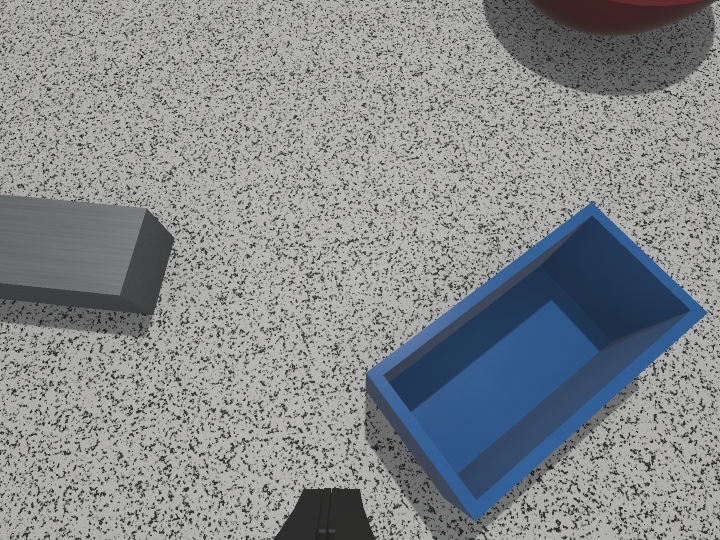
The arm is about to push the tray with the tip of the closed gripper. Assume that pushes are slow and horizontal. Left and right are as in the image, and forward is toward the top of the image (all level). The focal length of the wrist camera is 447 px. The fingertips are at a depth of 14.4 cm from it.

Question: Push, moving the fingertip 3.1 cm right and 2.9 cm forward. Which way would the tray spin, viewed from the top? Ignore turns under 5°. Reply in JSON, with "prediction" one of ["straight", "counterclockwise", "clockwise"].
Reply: {"prediction": "straight"}

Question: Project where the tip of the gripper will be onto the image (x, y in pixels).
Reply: (424, 406)
